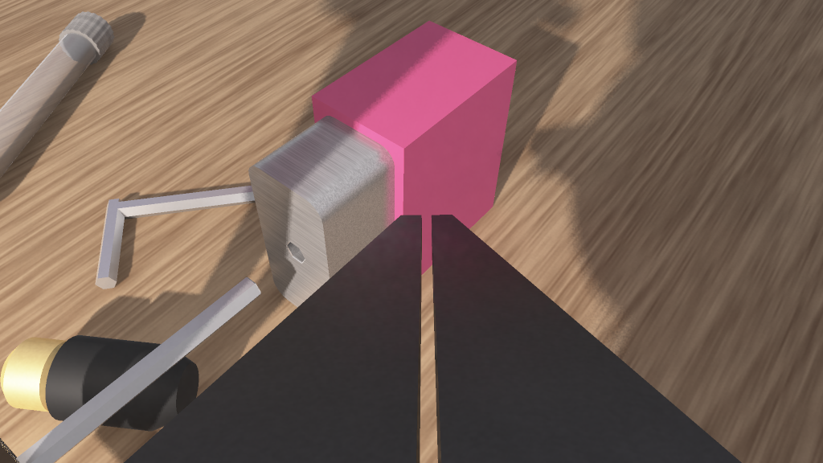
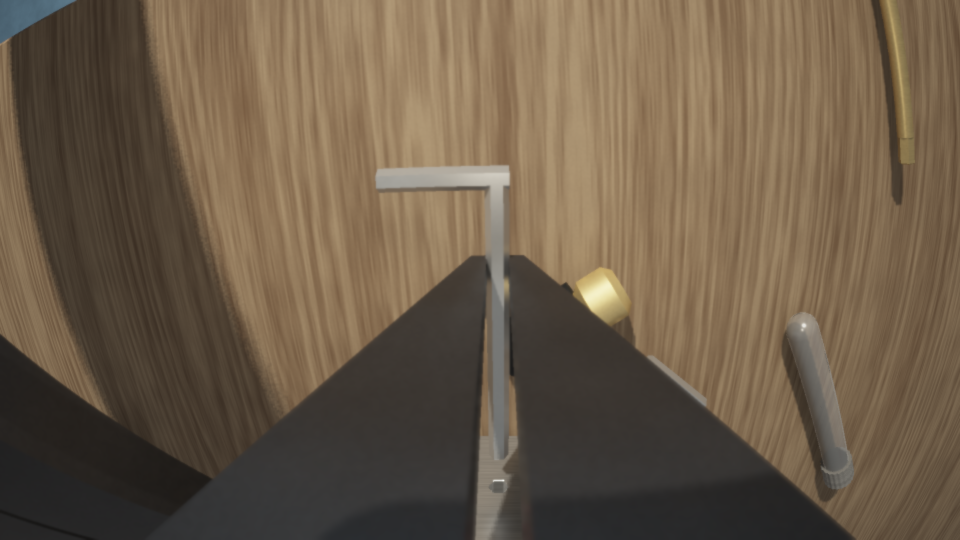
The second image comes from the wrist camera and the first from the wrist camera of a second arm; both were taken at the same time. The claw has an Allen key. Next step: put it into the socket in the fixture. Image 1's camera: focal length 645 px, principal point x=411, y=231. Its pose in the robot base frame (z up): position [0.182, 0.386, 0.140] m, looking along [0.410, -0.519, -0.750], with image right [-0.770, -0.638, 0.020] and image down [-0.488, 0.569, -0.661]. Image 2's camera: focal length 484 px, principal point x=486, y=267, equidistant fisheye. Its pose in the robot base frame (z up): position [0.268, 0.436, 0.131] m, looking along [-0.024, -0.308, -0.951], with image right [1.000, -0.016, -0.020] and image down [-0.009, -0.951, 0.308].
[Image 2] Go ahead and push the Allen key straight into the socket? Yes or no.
Yes. It's lined up and straight, so guide it straight in.

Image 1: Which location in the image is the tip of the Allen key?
x=253, y=286

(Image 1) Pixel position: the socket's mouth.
x=295, y=252

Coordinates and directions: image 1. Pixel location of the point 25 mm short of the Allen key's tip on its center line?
x=166, y=355

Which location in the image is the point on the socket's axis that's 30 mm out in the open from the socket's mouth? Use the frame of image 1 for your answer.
x=198, y=330

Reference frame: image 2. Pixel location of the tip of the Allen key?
x=498, y=455

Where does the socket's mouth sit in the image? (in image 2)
x=498, y=486

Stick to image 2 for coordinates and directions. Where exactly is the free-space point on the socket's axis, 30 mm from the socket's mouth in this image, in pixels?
x=498, y=412

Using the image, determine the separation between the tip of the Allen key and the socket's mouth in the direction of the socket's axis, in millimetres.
13.7

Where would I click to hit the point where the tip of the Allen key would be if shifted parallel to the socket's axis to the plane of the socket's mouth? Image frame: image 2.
x=498, y=486

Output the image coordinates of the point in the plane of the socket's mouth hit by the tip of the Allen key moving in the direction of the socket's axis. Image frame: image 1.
x=295, y=252
